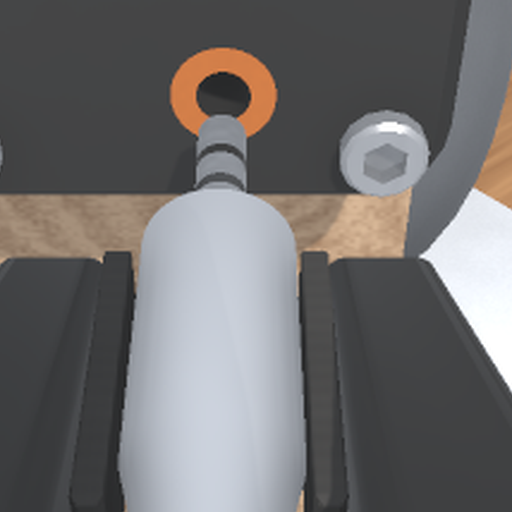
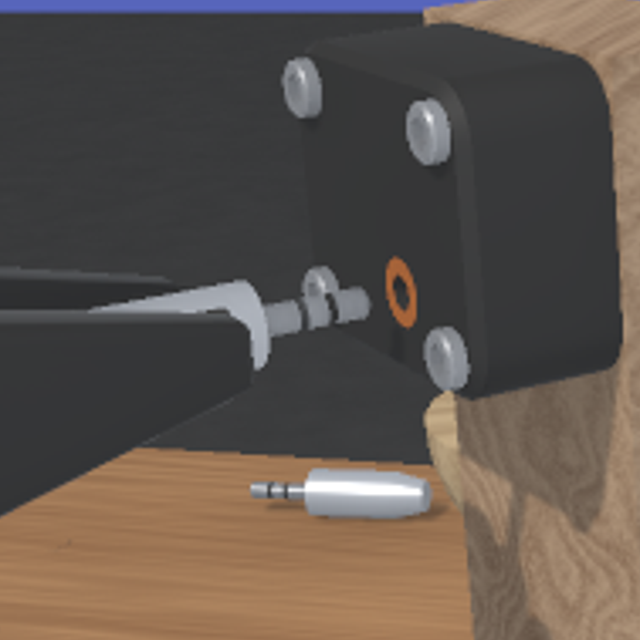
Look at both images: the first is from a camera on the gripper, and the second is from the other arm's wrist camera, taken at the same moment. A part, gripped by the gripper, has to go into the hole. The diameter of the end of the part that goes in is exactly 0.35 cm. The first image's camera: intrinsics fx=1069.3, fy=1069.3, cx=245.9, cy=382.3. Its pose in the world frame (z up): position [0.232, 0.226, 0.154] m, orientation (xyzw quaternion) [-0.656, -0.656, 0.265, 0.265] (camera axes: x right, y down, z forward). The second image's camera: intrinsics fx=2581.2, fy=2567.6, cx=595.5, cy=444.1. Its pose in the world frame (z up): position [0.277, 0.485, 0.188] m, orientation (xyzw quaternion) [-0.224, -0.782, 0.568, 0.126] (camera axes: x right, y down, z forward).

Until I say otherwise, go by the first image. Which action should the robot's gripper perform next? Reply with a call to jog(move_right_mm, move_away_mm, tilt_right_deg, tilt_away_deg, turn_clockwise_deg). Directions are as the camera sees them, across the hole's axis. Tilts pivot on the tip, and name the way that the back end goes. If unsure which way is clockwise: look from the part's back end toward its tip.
jog(0.0, -0.2, 0, 0, 0)
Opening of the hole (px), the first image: [223, 96]
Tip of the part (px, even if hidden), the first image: [222, 131]
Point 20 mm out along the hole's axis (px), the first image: [218, 264]
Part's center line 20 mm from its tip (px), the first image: [217, 314]
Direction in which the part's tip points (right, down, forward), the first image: [0.00, -0.72, 0.69]
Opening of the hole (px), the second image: [401, 292]
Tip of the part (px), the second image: [365, 301]
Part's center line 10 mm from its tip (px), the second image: [284, 317]
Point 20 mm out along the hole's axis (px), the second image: [238, 325]
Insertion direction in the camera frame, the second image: [0.87, -0.21, 0.45]
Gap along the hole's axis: 5 mm
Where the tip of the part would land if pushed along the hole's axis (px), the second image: [401, 294]
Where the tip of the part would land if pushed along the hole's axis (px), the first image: [223, 98]
